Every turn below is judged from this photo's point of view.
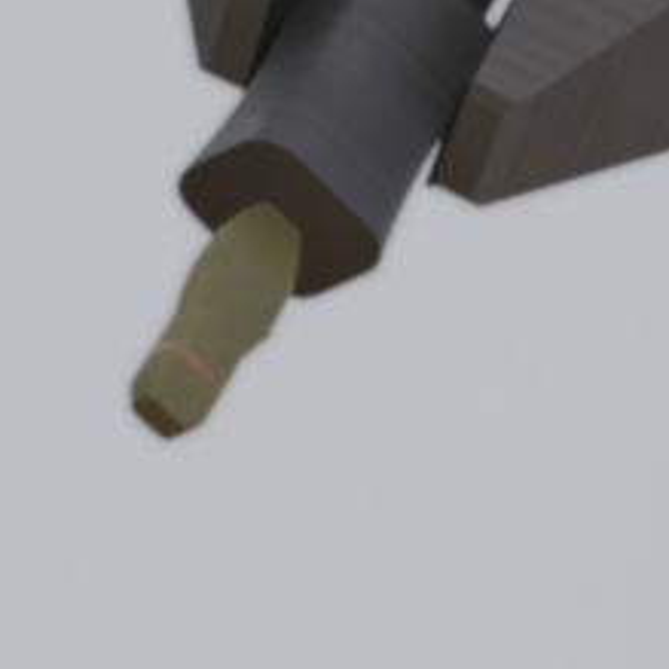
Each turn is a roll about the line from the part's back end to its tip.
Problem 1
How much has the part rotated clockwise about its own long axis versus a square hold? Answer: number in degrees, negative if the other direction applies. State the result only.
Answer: 30
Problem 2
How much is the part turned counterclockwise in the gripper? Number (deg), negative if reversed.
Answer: -30
